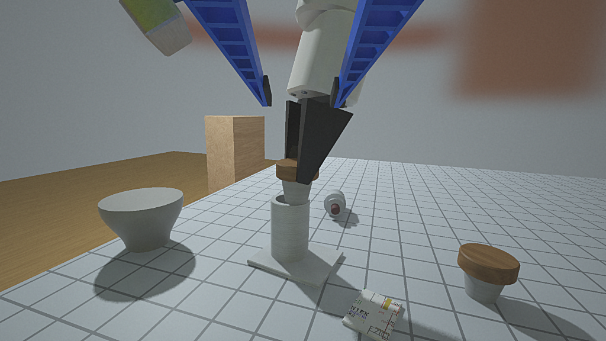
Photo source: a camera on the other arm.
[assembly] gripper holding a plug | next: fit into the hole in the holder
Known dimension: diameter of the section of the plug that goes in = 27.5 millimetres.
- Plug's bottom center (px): (296, 200)
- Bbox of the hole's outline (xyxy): [275, 194, 305, 204]
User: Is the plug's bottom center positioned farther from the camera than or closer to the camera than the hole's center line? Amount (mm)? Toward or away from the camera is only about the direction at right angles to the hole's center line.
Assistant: Hard to tell from this view: probably between 15.0 mm closer and 3.0 mm closer. I'd look again from closer, or from another side.
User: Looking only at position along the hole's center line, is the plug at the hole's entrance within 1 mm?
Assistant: Yes
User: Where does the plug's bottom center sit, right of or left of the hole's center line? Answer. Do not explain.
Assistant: Right
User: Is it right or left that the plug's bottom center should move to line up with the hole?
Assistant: Left
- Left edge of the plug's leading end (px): (285, 200)
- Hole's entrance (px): (290, 198)
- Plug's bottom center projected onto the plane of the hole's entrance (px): (296, 200)
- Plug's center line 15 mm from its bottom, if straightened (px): (296, 184)
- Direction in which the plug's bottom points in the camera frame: [-0.04, 0.97, 0.24]
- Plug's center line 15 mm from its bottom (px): (296, 184)
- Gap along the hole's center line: 0.3 mm
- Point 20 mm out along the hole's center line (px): (290, 178)
